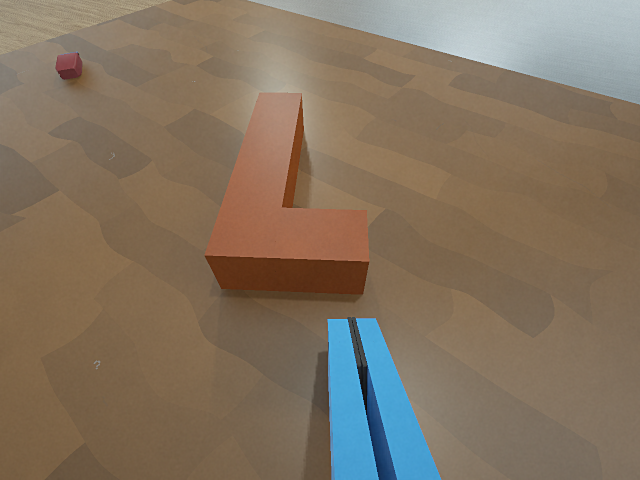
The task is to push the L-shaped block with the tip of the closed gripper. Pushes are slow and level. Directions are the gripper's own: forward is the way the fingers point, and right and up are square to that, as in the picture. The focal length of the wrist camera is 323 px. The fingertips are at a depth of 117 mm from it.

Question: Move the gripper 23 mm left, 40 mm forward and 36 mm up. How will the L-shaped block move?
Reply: It slides along with almost no turn.
